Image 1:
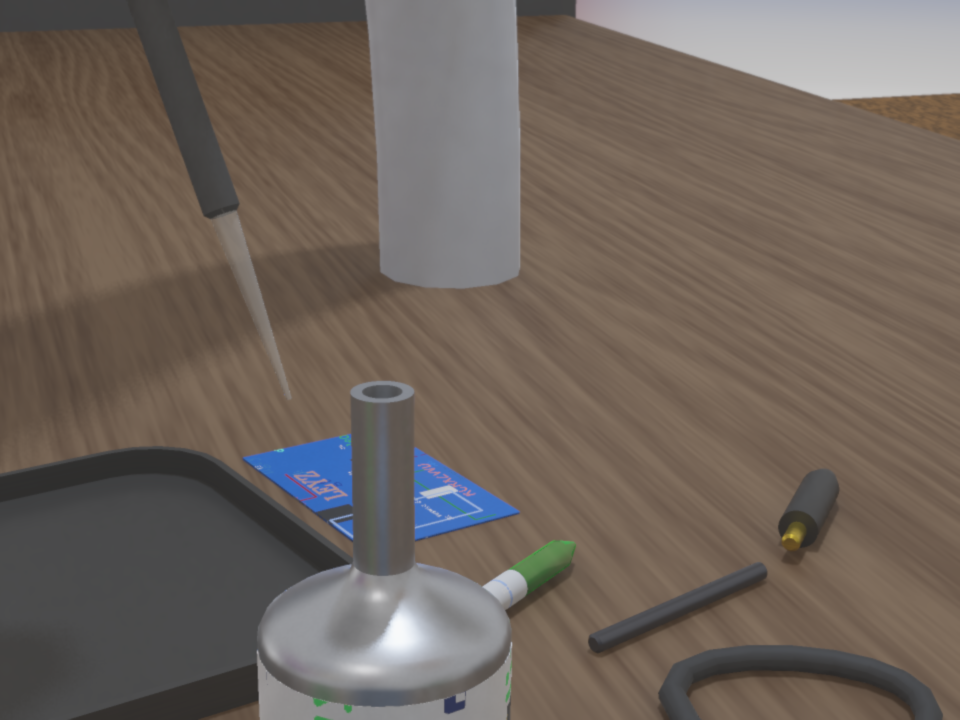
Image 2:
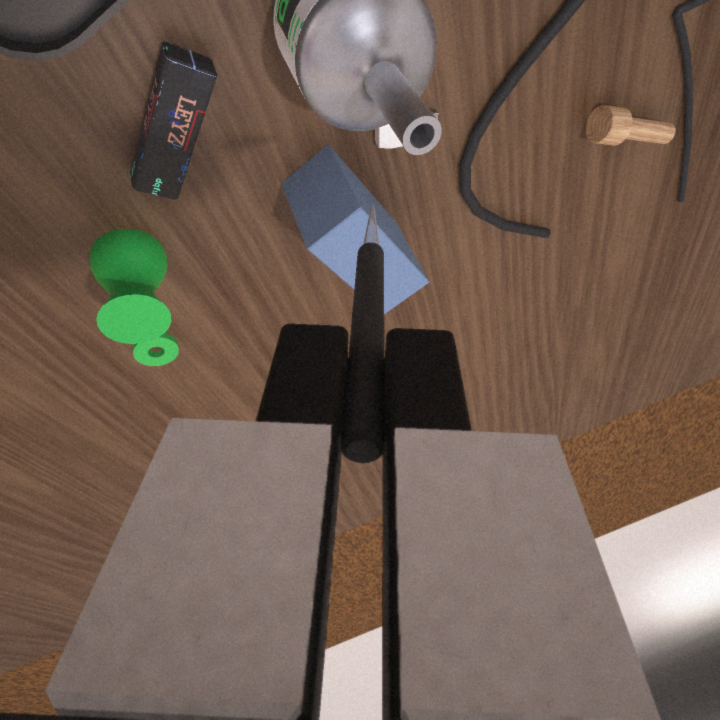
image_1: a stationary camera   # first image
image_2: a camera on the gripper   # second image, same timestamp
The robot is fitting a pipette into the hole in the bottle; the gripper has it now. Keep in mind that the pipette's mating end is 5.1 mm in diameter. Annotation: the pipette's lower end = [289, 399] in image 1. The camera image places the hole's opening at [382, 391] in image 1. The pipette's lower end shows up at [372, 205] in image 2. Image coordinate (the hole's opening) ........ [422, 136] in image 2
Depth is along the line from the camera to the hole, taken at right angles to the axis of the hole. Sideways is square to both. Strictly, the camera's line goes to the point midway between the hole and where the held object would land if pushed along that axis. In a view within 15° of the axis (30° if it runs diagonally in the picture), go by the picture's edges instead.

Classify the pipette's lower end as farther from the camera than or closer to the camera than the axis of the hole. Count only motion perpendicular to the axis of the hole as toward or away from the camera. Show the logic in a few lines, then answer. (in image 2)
Image 2: leading end at [372, 205], hole at [422, 136]
Image 1: leading end at [289, 399], hole at [382, 391]
Let g be the gap along the axis, d the offset away from image 2's camera, and s the offset to the right in image 2
s ≈ -24.2 mm
In image 2 it looks 6.7 mm out along the axis: 0.62 g + 0.78 d + 0.08 s = 6.7
In image 1 it looks -1.3 mm out along the axis: 0.94 g - 0.29 d + 0.17 s = -1.3
Solving: g = 5.1 mm, d = 7.0 mm
Answer: Farther
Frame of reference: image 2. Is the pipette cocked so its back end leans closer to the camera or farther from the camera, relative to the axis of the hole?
Closer
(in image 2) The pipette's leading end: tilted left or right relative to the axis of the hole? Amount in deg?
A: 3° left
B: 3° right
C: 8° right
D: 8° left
C
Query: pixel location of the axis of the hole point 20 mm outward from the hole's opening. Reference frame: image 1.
[381, 296]
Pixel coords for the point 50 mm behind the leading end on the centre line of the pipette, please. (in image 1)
[199, 148]
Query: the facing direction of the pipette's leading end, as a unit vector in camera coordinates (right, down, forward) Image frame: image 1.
[0.33, 0.94, 0.04]
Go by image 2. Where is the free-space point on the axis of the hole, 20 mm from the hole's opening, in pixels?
[447, 171]
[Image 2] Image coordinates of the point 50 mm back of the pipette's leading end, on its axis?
[369, 275]
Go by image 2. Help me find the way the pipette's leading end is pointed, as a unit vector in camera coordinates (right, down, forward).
[0.03, -0.58, 0.81]
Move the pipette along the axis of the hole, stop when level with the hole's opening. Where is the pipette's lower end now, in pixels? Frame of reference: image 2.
[367, 195]
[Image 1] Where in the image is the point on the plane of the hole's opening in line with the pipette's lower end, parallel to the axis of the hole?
[290, 425]
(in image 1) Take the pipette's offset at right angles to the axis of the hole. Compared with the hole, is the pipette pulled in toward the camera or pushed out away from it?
Pulled in
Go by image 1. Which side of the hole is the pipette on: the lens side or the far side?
the lens side
